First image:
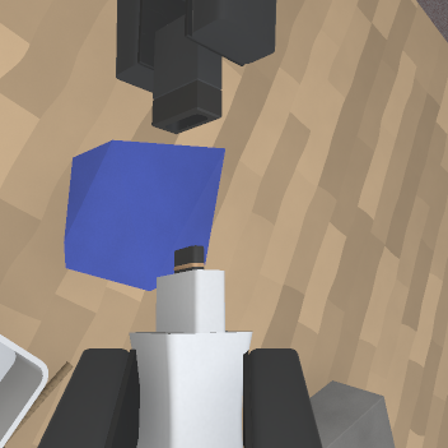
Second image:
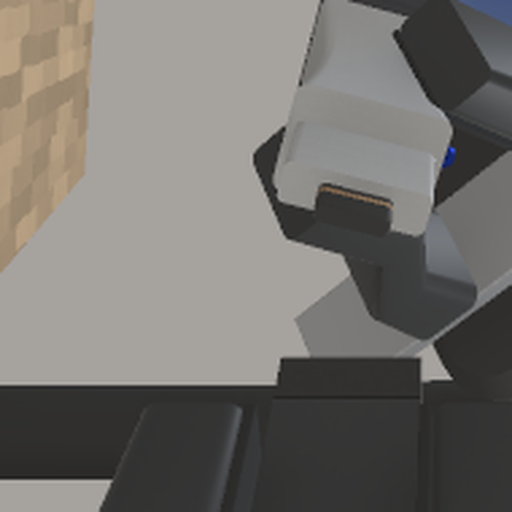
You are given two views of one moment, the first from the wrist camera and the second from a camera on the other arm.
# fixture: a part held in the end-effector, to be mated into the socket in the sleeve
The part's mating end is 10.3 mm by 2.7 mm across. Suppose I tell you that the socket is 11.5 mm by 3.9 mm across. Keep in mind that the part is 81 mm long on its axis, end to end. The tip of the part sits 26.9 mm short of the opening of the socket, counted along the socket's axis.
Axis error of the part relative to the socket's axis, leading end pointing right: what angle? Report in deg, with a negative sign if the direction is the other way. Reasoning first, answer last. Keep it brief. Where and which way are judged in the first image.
Leading end at (188, 248)
30 mm back along its center line: (188, 401)
If it were straight, that would be at (186, 401)
The difference has a component of 2.0 px right
At about 5.1 px/mm, that's 2.0 / 5.1 = 0.4 mm
Its tail end leans asin(0.4 / 30) = 1° that way, so its leading end points left
=> -1

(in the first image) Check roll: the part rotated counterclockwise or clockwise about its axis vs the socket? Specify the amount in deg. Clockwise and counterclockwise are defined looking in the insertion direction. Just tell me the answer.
16° counterclockwise

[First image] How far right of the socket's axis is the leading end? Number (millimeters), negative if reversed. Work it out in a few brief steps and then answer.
Leading end at (188, 248), socket at (186, 122)
Gap along the axis ≈ 26.9 mm
Pushed straight in, it lands at (190, 128)
Its miss has a component of 4.8 px right
Scale that way ≈ 4.53 px/mm
Offset = 4.8 / 4.53 = 1.1 mm
=> 1.1

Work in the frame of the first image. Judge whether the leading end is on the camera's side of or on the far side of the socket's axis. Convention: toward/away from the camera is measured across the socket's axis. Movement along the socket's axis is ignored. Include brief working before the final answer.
The first image: leading end at (188, 248), socket at (186, 122)
The second image: leading end at (351, 221), socket at (352, 381)
Let g be the gap along the axis, d the offset away from the first image's camera, and s the offset to the right in the first image
s ≈ 1.1 mm
In the first image it looks 26.3 mm out along the axis: 0.93 g + 0.37 d = 26.3
In the second image it looks -2.2 mm across the axis (right is positive): -0.82 d + 0.58 s = -2.2
Solving: g = 26.9 mm, d = 3.5 mm
=> far side

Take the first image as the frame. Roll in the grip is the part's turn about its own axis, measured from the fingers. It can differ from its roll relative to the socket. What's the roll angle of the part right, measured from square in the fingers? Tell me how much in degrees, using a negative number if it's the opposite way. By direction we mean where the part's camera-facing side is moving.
31
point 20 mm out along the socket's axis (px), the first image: (184, 213)
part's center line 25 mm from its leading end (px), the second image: (365, 129)
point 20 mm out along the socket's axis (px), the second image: (363, 272)
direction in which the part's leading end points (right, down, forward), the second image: [-0.01, 0.44, -0.90]
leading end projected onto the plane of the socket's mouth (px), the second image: (333, 358)

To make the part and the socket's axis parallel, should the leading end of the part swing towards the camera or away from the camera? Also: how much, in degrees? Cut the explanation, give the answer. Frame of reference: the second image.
0°

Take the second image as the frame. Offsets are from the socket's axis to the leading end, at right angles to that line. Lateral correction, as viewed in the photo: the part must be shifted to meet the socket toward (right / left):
Right

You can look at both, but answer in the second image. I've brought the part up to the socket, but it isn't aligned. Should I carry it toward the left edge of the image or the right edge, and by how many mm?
The right edge, 2.3 mm
